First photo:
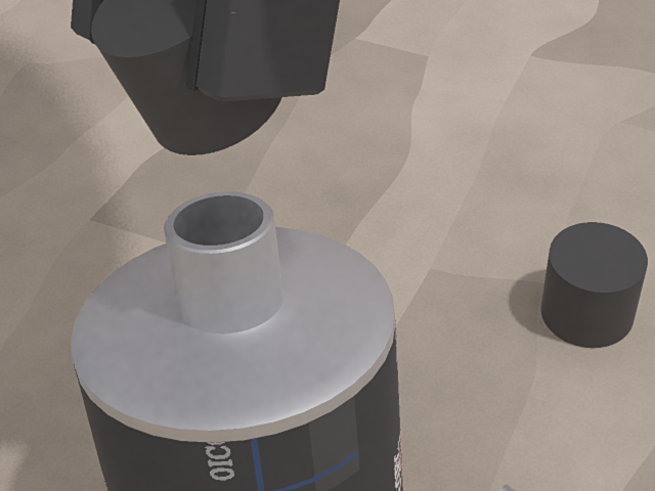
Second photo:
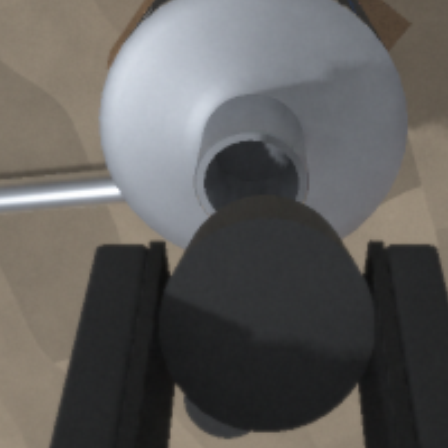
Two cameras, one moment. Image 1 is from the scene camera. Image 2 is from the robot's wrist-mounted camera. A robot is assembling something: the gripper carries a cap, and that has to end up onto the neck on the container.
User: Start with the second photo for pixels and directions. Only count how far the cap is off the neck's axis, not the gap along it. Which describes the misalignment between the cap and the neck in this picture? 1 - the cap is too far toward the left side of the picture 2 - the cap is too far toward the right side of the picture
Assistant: 2
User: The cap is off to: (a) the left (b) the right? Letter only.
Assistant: b
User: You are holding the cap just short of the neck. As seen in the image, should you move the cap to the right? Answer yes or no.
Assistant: No
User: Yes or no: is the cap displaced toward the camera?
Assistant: No
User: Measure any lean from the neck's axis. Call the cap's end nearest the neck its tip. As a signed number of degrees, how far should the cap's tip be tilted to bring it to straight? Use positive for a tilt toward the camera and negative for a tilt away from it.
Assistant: +21°
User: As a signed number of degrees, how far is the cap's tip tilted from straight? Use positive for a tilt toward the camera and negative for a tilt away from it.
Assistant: -21°
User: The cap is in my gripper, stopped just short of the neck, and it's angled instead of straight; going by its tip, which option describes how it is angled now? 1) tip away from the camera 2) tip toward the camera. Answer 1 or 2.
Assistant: 1
